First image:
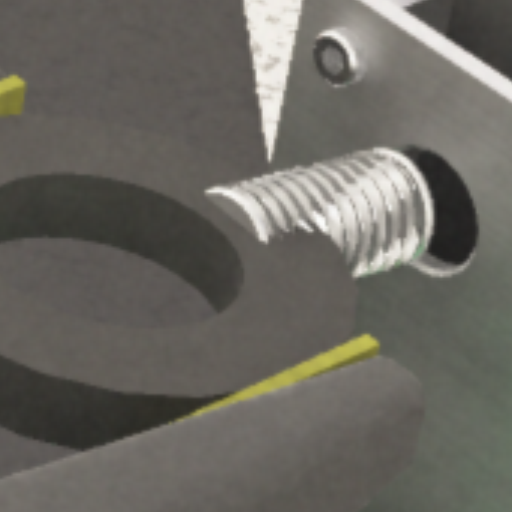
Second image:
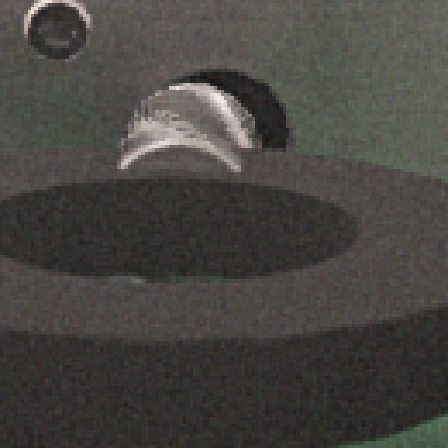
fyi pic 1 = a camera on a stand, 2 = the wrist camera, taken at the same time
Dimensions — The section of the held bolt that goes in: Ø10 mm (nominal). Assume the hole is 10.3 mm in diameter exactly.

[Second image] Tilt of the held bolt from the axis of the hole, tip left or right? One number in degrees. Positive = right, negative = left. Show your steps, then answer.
Tip at (192, 150)
30 mm back along its center line: (166, 275)
If it were straight, that would be at (199, 336)
The difference has a component of 29.2 px left
At about 18.25 px/mm, that's 29.2 / 18.25 = 1.6 mm
Its back end leans asin(1.6 / 30) = 3° that way, so its tip points right
So: +3
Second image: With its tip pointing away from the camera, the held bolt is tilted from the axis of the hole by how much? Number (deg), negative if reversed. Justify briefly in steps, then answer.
If it were straight, the held bolt would be seen about 20° from end-on
It's seen about 13° from end-on
Its back end leans 20 - 13 = 7° towards the camera, so its tip points away from the camera
So: +7
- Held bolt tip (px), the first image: (392, 206)
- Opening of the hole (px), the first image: (426, 210)
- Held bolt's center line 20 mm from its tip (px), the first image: (202, 254)
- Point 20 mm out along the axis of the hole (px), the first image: (241, 292)
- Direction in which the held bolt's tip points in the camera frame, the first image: [0.86, -0.21, 0.47]
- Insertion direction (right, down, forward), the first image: [0.83, -0.34, 0.44]
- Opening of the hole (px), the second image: (217, 141)
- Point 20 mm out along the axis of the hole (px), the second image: (225, 252)
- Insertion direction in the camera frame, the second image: [-0.01, -0.24, 0.97]
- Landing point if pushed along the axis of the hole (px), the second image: (192, 140)
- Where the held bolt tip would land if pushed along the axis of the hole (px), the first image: (410, 198)
